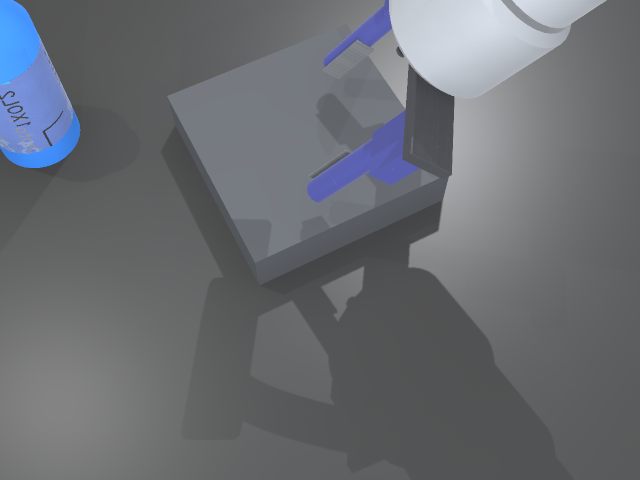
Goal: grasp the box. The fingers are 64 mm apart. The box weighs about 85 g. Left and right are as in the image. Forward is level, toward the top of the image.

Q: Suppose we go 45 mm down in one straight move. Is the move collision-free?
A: No
